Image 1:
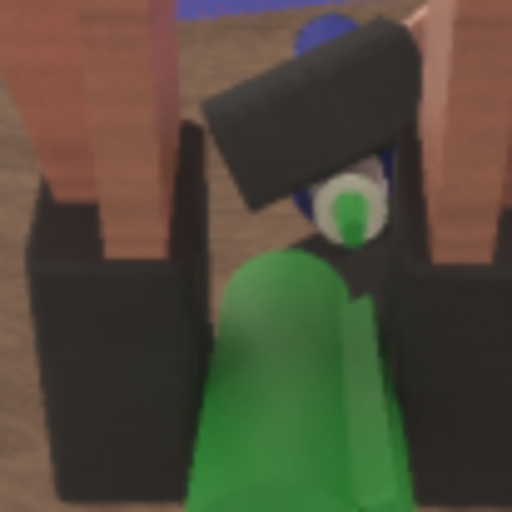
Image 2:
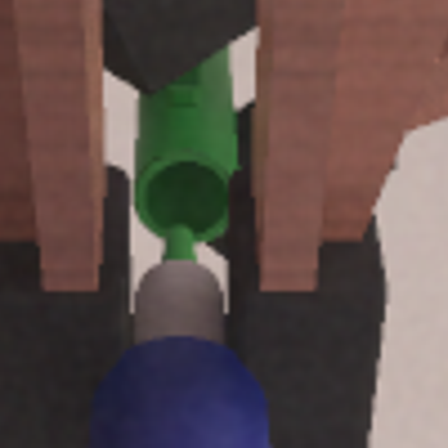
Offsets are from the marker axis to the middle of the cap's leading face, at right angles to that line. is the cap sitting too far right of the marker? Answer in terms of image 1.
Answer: no
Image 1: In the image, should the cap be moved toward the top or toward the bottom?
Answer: Top
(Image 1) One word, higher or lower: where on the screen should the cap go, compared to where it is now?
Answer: higher
